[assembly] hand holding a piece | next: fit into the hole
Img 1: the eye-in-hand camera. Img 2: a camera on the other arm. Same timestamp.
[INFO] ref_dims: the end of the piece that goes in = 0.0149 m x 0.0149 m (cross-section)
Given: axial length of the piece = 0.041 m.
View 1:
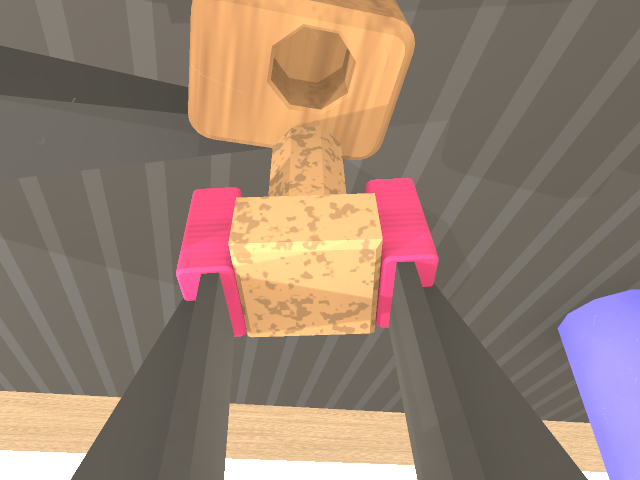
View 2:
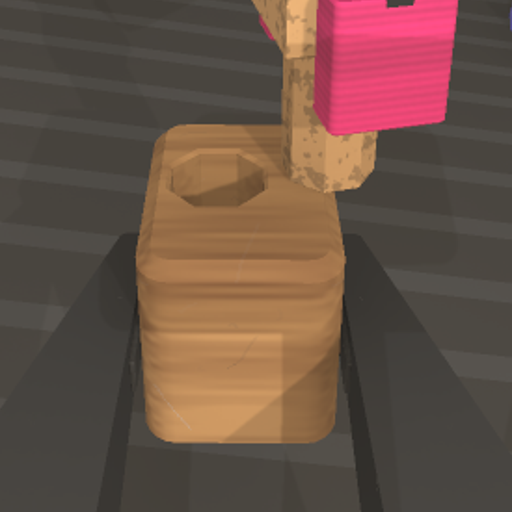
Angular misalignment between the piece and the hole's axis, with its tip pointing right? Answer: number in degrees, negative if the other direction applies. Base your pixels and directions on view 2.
0.0
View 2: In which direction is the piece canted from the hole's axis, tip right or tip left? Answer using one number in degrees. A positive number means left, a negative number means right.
0.0
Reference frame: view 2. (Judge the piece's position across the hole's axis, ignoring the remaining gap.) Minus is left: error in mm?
18.9 mm
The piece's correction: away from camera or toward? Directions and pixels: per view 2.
Toward the camera.
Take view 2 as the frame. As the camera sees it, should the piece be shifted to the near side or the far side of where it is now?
the near side
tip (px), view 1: (307, 156)
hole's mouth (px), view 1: (313, 72)
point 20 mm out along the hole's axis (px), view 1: (319, 124)
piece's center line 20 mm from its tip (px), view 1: (307, 213)
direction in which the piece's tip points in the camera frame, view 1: [-0.02, -0.68, 0.73]
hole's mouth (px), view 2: (217, 175)
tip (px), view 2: (326, 165)
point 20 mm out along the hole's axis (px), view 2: (215, 73)
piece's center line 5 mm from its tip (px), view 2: (328, 141)
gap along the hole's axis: 0.4 mm
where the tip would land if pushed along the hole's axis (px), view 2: (326, 167)
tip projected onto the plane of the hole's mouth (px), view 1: (307, 155)
